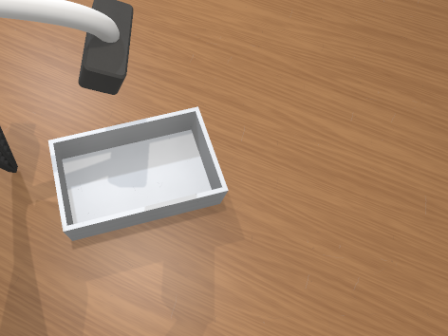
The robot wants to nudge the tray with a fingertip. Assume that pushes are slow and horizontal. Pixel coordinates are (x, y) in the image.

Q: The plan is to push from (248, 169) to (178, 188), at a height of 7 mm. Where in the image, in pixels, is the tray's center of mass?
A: (136, 175)

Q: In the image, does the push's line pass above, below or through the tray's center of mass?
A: Below it

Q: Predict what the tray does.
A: It slides, and turns clockwise by about 10° (seen from above).
